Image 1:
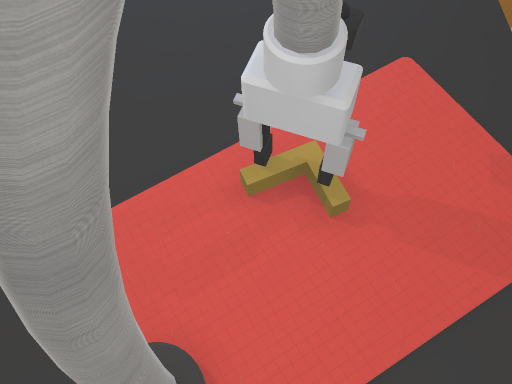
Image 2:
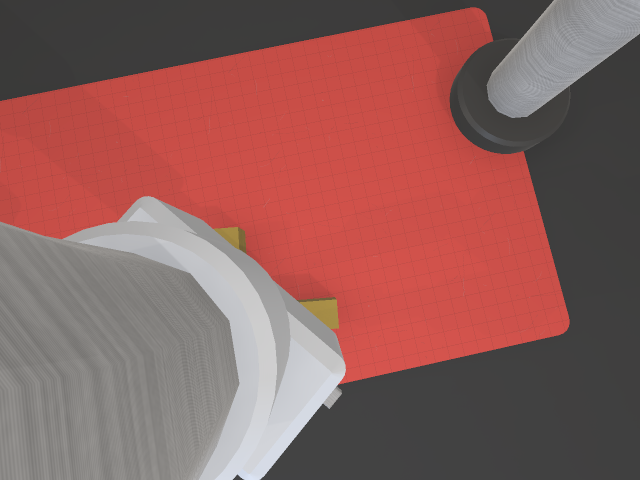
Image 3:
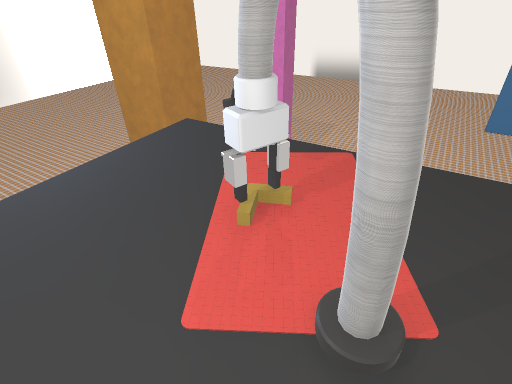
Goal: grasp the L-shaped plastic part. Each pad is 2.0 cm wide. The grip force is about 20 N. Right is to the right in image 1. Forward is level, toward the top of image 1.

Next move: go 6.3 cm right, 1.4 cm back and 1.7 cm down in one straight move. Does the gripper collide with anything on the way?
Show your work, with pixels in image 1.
Path of the gripper's tip: [294, 166] to [354, 186]
Height above the table: 3.2 cm to 1.5 cm
After 2.5 cm, a finger hits the L-shaped plastic part at [277, 169].
Answer: Yes
